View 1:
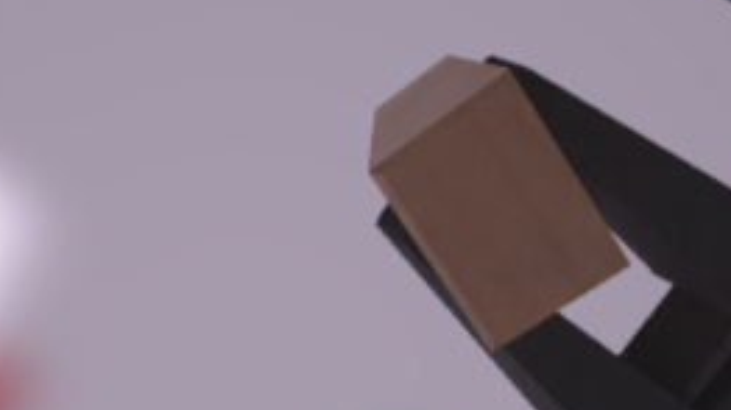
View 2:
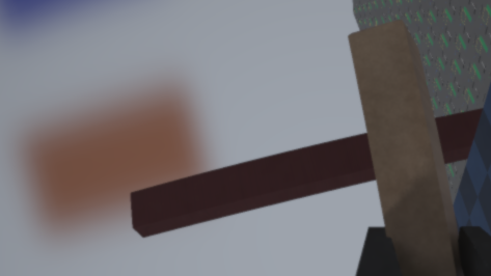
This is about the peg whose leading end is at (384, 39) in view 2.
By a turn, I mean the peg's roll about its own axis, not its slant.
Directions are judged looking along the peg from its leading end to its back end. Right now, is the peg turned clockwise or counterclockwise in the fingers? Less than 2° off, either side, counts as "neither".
Clockwise

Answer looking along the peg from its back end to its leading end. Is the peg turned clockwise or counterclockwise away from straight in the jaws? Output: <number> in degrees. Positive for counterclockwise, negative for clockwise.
20

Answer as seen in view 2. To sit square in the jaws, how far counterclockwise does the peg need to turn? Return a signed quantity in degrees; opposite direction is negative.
-20

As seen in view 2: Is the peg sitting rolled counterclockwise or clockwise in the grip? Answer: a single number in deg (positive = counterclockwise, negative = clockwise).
20
